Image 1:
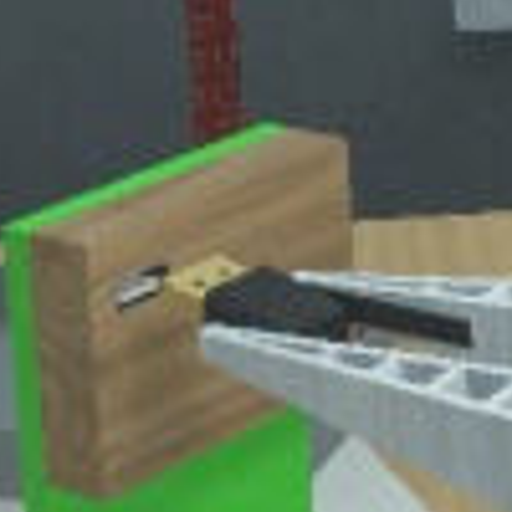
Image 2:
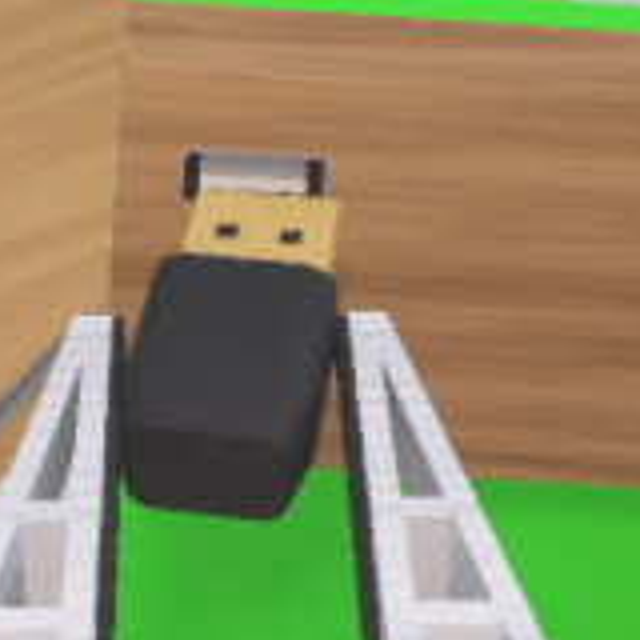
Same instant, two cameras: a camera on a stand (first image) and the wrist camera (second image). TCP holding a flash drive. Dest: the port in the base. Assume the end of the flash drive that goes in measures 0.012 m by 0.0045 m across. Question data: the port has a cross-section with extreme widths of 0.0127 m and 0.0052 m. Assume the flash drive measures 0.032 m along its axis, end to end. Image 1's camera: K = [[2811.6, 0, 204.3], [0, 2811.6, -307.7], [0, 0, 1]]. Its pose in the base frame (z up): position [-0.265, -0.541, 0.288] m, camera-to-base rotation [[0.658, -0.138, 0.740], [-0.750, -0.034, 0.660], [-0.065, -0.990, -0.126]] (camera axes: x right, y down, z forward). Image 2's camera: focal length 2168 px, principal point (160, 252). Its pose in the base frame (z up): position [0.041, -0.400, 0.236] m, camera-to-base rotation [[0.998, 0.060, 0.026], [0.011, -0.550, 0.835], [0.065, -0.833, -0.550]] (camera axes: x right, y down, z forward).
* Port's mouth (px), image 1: (142, 286)
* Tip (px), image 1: (189, 278)
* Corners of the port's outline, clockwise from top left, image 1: (114, 282), (167, 260), (169, 290), (117, 313)
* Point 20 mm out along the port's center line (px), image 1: (235, 308)
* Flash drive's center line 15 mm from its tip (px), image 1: (249, 310)
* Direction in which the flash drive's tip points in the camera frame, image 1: [-0.63, -0.17, 0.76]
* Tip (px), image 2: (269, 213)
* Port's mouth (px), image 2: (254, 180)
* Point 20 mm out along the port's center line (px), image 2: (260, 308)
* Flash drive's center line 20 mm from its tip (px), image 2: (230, 369)
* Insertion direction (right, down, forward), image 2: [0.01, -0.55, 0.84]
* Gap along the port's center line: 9.9 mm
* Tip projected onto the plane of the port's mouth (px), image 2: (266, 153)
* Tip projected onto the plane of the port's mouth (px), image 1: (144, 268)

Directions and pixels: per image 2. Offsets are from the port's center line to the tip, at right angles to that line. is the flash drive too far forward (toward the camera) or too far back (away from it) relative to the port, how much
too far forward, 2.7 mm

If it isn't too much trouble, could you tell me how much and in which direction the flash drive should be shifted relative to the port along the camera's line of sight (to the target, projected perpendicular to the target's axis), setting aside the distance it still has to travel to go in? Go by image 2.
2.7 mm away from the camera

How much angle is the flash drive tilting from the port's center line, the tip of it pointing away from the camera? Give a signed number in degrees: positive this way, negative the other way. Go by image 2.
-5

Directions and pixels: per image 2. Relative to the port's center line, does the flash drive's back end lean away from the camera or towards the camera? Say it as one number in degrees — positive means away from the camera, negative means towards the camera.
5

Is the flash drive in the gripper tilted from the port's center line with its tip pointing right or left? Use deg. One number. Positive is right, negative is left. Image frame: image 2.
11

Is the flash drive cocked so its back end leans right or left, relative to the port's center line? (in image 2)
Left

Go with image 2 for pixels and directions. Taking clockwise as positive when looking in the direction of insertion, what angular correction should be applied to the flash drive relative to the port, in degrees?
5°

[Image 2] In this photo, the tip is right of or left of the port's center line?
Right

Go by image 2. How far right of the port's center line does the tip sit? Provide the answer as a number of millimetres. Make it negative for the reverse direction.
1.2

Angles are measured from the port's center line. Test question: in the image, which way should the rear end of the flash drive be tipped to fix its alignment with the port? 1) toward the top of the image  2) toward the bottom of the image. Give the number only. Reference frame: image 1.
1
